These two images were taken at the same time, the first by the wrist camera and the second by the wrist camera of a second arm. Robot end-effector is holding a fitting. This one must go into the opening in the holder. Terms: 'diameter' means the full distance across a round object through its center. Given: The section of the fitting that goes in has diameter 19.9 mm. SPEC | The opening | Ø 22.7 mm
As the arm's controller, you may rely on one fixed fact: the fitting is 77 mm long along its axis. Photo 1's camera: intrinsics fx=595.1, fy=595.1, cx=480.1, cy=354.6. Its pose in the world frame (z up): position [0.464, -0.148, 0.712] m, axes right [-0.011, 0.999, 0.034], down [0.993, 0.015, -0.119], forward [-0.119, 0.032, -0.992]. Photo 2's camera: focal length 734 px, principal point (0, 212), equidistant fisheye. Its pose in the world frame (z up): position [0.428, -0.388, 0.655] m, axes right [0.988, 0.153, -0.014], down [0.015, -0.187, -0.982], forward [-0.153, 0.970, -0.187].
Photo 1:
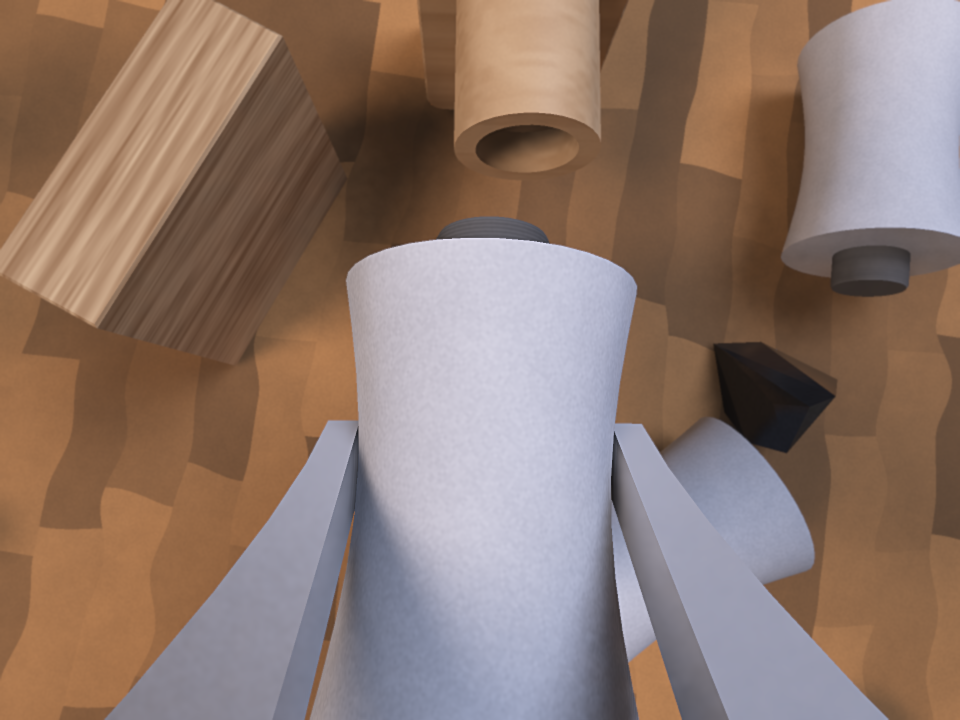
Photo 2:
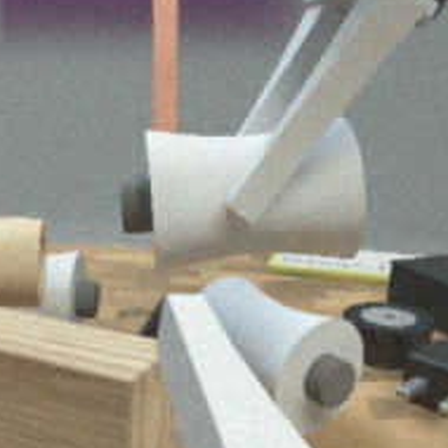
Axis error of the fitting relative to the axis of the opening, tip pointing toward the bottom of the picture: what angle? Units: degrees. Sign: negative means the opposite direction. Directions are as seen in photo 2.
5
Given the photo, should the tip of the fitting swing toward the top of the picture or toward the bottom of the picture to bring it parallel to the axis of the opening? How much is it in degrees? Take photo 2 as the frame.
Up, 5°
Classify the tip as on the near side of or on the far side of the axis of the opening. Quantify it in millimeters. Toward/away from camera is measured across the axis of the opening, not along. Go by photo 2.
Near side, 13.4 mm
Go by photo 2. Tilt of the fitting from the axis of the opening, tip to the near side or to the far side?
Far side
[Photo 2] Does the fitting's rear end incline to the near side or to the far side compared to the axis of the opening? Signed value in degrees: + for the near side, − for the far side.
3
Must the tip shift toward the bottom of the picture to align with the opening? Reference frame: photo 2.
Yes
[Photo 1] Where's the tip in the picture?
(492, 240)
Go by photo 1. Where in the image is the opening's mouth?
(526, 150)
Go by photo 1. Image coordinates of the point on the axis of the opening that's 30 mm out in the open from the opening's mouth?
(526, 283)
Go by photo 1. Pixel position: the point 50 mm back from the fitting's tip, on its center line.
(482, 537)
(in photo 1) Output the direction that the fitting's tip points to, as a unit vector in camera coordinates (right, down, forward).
[0.04, -0.98, 0.21]
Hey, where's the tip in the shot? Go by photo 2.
(122, 204)
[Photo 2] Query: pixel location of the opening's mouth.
(42, 263)
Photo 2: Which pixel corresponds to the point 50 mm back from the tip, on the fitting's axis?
(267, 194)
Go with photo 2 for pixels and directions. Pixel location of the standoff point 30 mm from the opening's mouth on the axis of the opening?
(126, 265)
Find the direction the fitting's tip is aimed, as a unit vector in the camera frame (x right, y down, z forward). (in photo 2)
[-0.98, 0.07, 0.20]
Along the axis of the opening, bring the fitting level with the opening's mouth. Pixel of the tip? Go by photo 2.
(39, 203)
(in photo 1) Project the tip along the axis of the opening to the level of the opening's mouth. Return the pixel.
(494, 90)
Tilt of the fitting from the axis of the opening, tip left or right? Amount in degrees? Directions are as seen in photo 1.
Right, 1°
